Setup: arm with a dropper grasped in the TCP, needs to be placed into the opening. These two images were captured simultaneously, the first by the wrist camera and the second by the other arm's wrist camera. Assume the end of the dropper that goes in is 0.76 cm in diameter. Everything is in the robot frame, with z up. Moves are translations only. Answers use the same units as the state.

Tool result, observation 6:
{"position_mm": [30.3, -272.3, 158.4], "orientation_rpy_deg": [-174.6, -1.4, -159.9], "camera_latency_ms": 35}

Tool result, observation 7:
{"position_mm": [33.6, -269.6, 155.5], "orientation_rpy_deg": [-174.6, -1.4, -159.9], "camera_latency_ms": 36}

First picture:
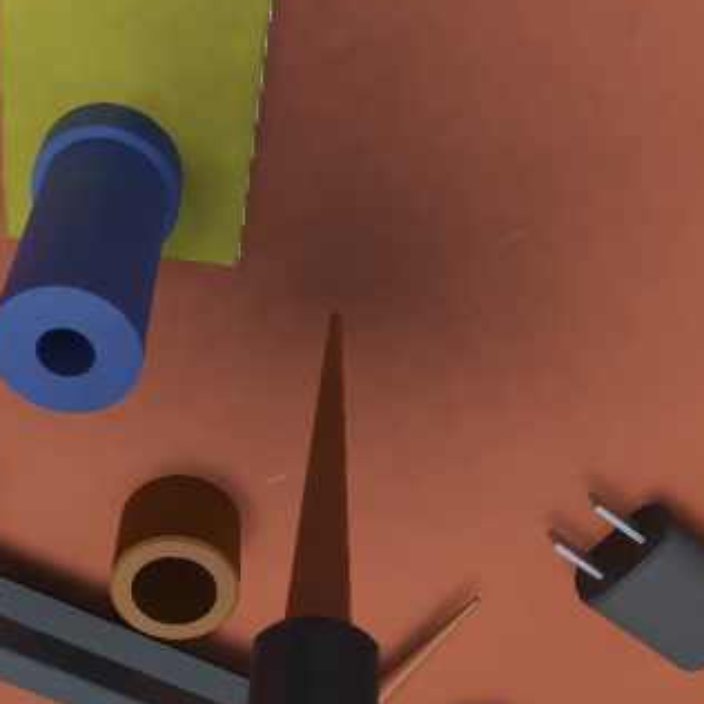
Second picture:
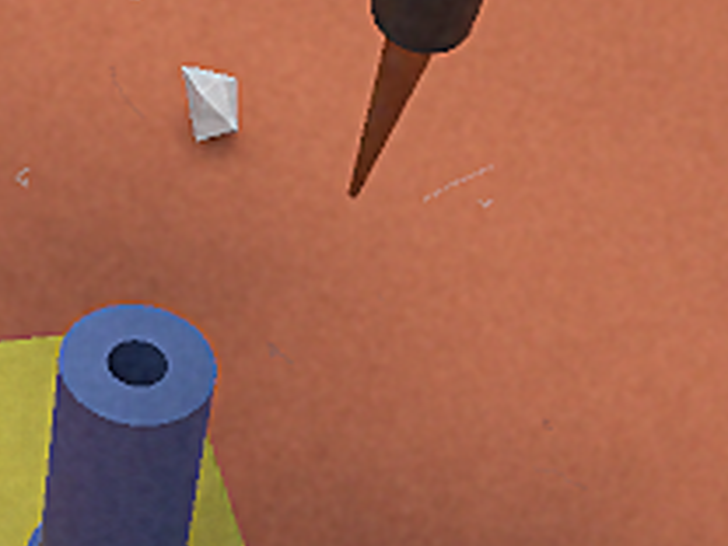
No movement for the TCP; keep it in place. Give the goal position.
[33.6, -269.6, 155.5]
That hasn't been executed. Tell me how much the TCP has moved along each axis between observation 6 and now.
[3.3, 2.7, -2.9]
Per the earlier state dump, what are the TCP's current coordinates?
[33.6, -269.6, 155.5]
